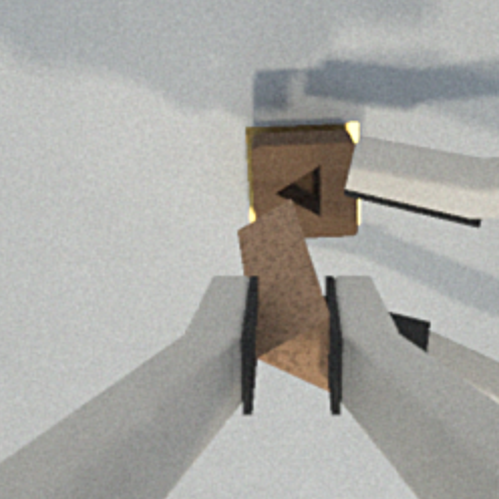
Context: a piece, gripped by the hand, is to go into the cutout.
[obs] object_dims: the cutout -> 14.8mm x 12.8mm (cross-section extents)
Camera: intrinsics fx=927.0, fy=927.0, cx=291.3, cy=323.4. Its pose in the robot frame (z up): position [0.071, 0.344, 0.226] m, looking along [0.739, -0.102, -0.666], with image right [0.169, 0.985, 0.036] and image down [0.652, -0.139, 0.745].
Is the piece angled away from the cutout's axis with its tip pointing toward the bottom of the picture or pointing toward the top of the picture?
up
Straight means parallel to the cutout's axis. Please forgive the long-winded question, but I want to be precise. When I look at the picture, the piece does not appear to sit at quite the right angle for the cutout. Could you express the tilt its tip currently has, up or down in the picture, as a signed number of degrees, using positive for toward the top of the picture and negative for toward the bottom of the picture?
+5°
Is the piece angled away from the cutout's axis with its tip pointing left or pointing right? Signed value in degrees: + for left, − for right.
5
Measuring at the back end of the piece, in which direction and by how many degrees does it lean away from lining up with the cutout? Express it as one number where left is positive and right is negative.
-5°
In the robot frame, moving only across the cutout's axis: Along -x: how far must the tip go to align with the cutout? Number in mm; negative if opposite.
-7.1
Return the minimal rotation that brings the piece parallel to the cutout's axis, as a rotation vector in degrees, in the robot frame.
[3, -5, 2]
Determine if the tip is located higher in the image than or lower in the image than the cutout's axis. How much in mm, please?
6.2 mm higher
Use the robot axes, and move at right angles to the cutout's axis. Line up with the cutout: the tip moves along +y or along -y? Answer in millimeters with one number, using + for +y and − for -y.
8.1
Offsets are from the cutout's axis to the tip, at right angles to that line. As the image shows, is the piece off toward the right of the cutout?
No
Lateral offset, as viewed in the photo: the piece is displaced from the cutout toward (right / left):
Left
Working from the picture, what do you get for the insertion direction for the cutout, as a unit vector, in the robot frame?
[0.45, -0.07, -0.89]
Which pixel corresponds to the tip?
[273, 229]
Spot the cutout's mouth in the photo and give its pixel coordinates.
[305, 192]
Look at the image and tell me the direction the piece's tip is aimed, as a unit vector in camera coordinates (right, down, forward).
[-0.10, -0.44, 0.89]
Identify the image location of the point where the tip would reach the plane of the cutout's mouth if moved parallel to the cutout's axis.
[272, 170]
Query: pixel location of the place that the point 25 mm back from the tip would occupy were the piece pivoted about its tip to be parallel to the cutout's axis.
[273, 264]
